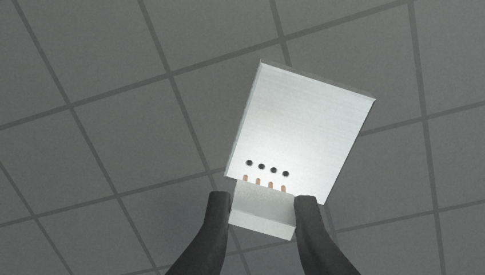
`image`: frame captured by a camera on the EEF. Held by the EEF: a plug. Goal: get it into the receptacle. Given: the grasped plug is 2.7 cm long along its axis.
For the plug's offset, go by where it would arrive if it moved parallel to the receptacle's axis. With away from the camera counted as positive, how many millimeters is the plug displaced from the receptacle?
3.2 mm

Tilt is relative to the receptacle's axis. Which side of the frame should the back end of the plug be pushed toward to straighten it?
Right

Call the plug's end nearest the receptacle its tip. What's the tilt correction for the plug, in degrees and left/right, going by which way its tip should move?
2° left

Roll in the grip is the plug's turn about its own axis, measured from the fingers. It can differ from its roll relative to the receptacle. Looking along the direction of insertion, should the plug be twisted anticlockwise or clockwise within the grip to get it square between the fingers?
anticlockwise

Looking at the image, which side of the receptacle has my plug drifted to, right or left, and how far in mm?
Left, 1.2 mm

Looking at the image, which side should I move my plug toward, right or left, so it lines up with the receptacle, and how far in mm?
Right, 1.2 mm
